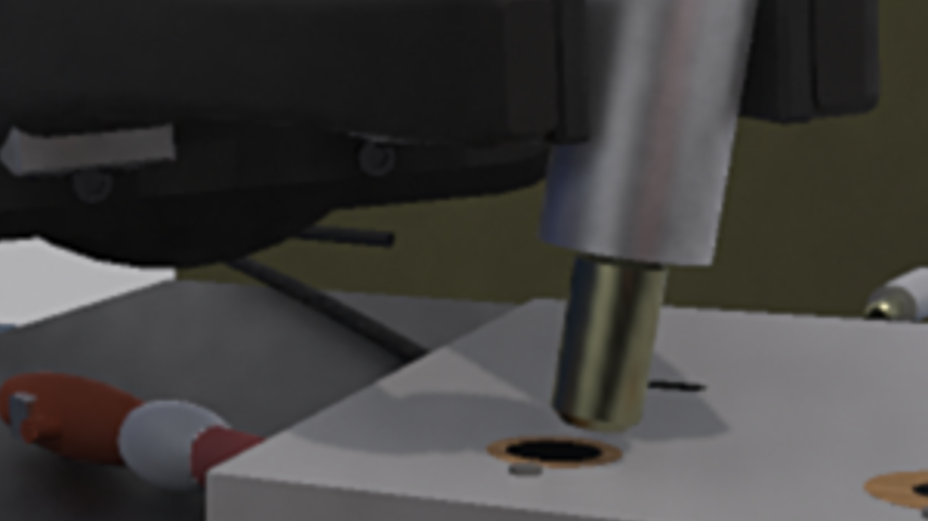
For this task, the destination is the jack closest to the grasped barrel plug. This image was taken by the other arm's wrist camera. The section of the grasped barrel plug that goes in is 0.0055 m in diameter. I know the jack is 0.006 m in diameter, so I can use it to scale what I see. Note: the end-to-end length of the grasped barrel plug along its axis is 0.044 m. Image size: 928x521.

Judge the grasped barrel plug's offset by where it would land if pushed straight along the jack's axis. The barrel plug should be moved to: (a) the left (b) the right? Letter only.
a
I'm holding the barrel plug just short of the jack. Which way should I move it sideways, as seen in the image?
Left.
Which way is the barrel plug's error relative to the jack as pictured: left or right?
Right
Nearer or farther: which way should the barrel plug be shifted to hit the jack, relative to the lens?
Farther
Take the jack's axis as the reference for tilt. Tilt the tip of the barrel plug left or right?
Right
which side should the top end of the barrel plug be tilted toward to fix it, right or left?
left
